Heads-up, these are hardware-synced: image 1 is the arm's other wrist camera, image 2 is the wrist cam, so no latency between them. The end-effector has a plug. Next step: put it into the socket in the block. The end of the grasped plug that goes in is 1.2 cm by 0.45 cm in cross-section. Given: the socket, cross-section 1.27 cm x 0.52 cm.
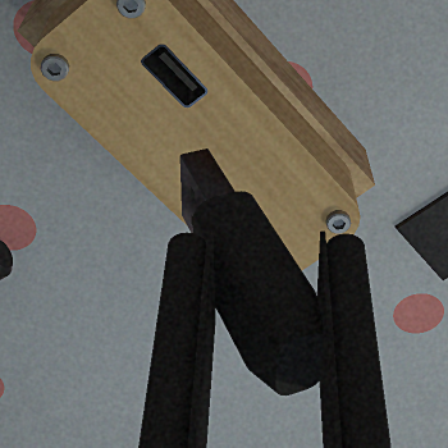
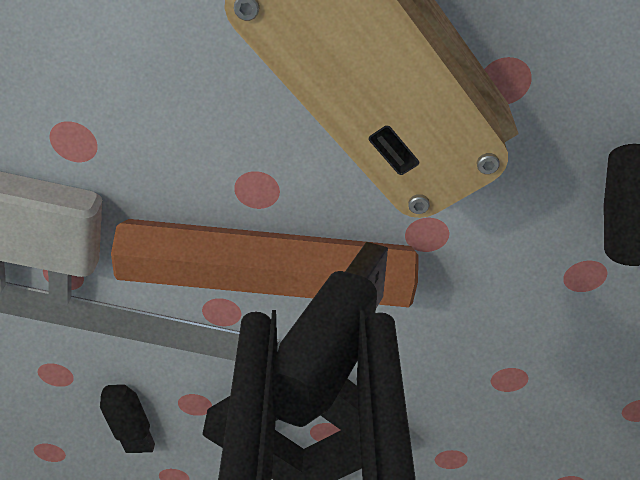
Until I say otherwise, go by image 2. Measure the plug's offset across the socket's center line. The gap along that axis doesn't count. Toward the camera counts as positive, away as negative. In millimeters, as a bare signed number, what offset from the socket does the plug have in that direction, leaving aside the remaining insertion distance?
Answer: -1
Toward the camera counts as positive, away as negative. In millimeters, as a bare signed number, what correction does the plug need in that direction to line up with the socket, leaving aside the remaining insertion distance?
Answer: 1
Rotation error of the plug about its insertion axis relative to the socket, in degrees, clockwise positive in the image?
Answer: +39
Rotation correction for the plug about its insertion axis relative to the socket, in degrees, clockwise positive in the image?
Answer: -39
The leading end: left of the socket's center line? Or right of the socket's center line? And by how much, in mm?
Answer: left, 5 mm
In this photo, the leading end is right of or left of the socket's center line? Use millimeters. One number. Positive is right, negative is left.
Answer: -5
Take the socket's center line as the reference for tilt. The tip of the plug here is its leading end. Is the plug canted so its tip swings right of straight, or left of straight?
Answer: Right
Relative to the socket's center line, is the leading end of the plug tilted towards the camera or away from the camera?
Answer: away
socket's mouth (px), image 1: (174, 76)
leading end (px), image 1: (194, 182)
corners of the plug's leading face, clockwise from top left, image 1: (179, 153), (208, 147), (208, 209), (181, 216)
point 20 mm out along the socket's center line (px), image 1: (168, 125)
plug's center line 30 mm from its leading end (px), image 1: (274, 318)
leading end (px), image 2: (374, 269)
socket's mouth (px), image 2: (394, 150)
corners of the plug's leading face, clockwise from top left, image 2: (366, 240), (388, 246), (383, 297), (362, 291)
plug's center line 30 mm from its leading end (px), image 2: (311, 367)
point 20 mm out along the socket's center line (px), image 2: (397, 200)
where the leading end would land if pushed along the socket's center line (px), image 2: (371, 155)
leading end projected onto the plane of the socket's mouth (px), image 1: (201, 69)
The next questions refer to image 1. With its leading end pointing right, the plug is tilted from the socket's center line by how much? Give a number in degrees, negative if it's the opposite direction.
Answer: -22
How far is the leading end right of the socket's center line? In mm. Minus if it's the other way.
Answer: 5
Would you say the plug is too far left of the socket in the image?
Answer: No
